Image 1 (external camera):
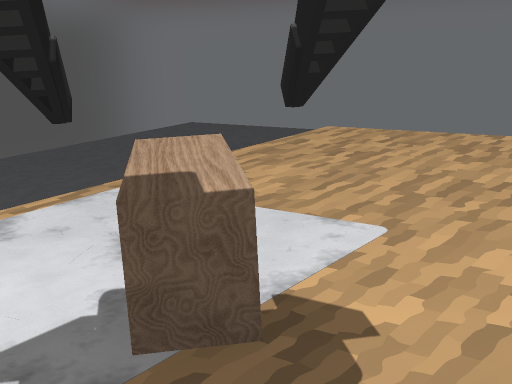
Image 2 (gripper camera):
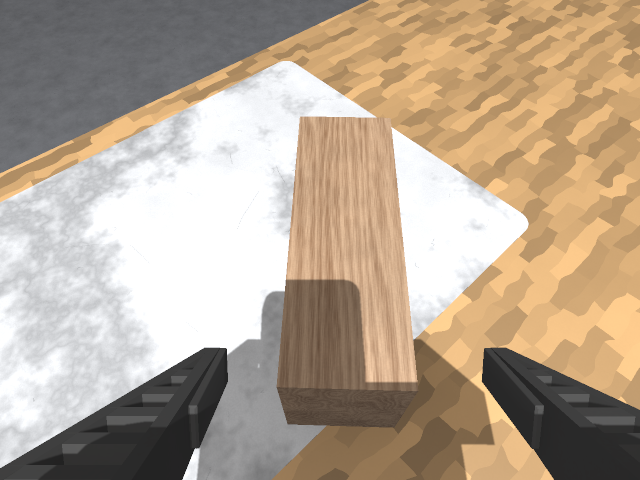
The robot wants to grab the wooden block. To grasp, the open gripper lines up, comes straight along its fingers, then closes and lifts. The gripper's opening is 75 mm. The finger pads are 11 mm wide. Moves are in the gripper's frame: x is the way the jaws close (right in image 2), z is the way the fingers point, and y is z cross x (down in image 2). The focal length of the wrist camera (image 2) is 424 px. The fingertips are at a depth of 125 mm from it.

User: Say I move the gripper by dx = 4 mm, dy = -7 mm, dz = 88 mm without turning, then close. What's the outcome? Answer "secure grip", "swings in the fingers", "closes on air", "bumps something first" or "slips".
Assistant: secure grip

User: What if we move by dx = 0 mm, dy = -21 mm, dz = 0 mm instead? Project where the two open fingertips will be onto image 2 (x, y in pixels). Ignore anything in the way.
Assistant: [225, 297] and [486, 297]

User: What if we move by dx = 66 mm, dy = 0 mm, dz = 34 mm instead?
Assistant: [425, 322] and [627, 322]

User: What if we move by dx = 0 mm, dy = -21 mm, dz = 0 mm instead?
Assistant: [224, 295] and [487, 295]

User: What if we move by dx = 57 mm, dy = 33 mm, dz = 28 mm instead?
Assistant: [399, 411] and [600, 411]
